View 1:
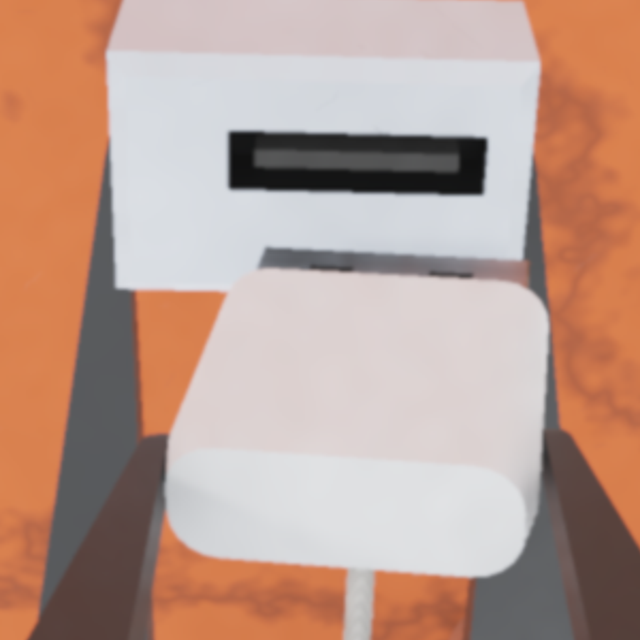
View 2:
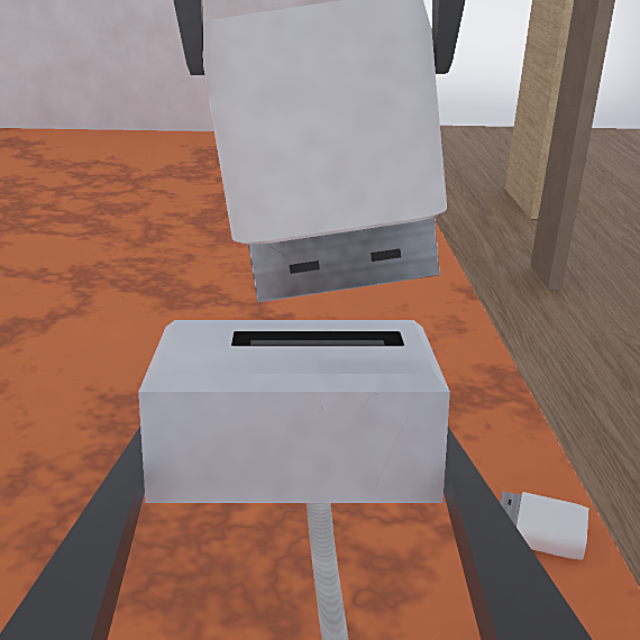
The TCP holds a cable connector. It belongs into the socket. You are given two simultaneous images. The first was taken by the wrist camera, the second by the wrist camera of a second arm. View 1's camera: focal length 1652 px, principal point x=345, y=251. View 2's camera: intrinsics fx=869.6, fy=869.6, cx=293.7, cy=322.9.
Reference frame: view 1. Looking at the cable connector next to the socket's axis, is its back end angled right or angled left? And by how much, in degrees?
left, 8°
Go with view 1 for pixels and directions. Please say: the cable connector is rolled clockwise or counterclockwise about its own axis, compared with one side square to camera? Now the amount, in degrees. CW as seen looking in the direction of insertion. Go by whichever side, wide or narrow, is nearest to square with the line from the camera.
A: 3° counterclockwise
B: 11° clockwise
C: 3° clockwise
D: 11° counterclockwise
D
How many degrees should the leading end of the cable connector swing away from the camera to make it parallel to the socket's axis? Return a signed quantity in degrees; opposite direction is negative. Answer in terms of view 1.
-1
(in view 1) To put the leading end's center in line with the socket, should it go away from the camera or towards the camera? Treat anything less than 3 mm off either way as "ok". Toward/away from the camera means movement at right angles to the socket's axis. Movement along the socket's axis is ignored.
towards
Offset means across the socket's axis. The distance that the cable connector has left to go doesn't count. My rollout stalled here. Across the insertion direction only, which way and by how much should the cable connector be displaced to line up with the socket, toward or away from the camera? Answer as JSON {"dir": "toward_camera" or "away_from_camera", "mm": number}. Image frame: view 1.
{"dir": "toward_camera", "mm": 9.2}
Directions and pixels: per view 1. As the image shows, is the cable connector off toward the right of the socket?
Yes
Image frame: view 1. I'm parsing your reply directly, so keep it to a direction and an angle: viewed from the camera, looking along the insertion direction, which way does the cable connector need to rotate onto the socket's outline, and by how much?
clockwise 3°
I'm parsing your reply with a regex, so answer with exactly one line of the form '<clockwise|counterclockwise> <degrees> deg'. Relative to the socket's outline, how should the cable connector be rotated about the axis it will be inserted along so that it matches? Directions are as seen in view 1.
clockwise 3 deg
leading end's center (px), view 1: x=395, y=280
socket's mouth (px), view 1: x=357, y=163
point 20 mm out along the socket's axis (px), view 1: x=359, y=240
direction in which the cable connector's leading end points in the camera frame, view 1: [0.13, -0.46, 0.88]
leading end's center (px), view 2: x=346, y=283
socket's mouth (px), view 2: x=317, y=338
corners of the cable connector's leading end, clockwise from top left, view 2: x=257, y=290, x=431, y=264, x=440, y=275, x=257, y=303
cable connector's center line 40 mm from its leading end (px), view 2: x=316, y=44
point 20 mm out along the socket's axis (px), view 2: x=318, y=234
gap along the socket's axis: 0.0134 m
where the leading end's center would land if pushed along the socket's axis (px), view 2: x=345, y=355
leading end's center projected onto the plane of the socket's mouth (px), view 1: x=392, y=228
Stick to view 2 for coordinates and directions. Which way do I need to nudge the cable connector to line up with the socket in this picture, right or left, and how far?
Left, 5.1 mm
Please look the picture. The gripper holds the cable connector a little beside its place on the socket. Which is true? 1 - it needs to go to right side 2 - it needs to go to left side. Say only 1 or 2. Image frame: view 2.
2
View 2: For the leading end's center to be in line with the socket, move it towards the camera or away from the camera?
away
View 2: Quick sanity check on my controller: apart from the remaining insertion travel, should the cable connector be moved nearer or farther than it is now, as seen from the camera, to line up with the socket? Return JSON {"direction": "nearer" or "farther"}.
{"direction": "farther"}
